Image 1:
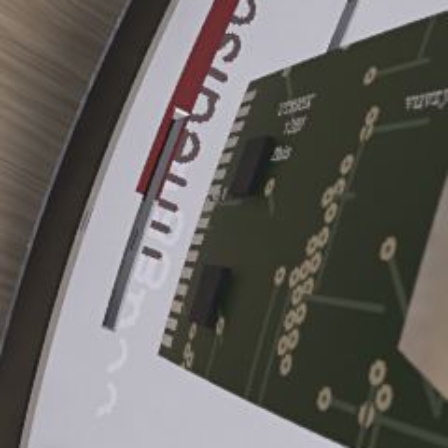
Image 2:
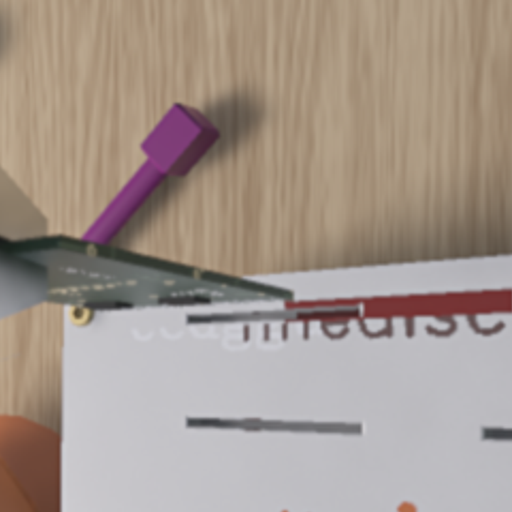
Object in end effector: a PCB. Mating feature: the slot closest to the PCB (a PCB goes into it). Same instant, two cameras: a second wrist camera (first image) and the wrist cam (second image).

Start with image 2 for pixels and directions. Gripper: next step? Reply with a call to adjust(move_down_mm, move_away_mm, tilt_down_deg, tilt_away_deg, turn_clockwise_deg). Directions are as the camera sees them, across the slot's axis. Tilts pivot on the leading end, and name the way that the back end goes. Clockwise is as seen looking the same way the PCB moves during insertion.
adjust(-0.1, 0.0, 0, 0, 0)

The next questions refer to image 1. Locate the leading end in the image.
(205, 216)

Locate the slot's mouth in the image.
(142, 217)

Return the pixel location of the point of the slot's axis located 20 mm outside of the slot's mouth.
(180, 216)

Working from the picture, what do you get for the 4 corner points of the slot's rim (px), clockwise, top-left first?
(175, 110), (186, 115), (114, 329), (102, 325)

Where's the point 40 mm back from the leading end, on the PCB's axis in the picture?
(390, 211)

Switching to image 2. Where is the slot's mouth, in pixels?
(267, 315)

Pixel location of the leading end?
(194, 301)

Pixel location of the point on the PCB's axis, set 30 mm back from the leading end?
(96, 283)

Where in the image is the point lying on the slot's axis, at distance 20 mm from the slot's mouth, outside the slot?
(221, 306)

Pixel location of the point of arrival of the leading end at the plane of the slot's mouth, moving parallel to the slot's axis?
(267, 315)

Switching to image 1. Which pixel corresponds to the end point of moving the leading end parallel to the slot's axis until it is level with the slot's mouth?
(143, 218)
